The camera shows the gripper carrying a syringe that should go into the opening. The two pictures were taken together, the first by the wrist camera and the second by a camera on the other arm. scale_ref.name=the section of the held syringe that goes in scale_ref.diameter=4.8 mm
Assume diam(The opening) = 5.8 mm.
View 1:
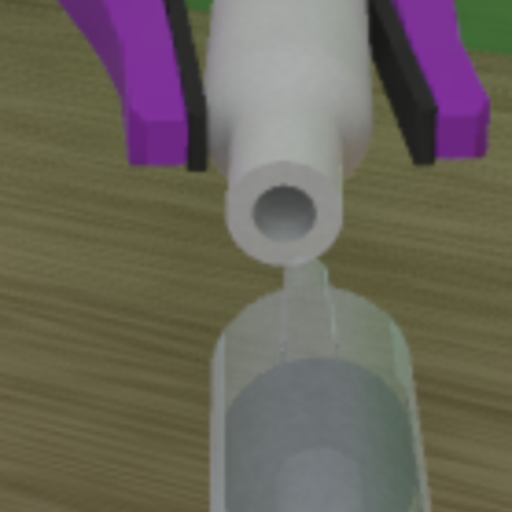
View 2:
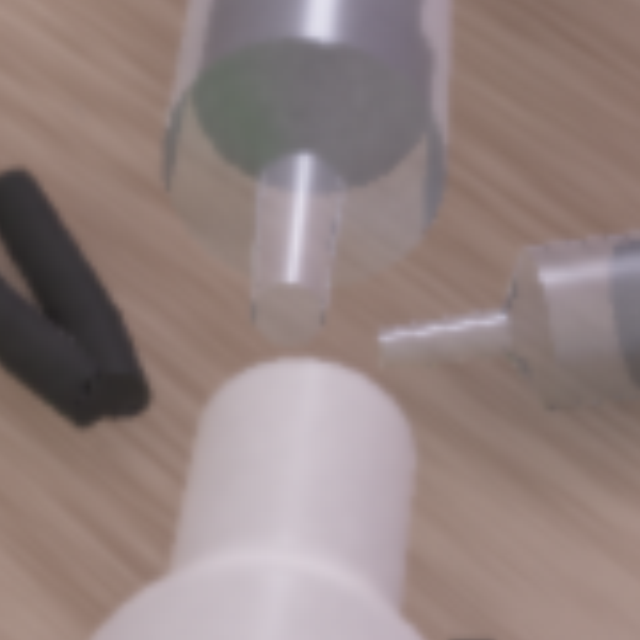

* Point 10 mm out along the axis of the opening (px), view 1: [282, 265]
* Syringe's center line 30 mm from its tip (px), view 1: [317, 475]
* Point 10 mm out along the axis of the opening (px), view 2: [322, 335]
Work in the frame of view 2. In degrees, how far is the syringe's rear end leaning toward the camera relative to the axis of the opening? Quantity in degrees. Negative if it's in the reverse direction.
-2.0
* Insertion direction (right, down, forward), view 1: [0.00, -0.38, 0.92]
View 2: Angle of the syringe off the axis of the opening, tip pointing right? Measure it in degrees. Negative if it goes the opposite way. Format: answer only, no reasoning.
1.8
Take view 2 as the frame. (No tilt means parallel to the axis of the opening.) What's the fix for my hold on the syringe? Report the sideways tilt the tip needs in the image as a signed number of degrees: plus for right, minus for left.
-1.8°
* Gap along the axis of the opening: 11.8 mm
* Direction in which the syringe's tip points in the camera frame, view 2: [-0.09, 0.37, -0.92]
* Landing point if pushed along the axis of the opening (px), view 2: [265, 449]
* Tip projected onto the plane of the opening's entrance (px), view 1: [305, 214]
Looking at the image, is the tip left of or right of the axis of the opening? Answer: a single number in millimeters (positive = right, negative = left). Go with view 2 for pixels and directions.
-1.9
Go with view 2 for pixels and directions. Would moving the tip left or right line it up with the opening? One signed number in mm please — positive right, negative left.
1.9
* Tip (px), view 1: [305, 275]
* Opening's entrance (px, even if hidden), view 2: [305, 452]
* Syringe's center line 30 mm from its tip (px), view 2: [316, 47]
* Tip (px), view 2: [287, 314]
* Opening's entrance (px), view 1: [284, 214]
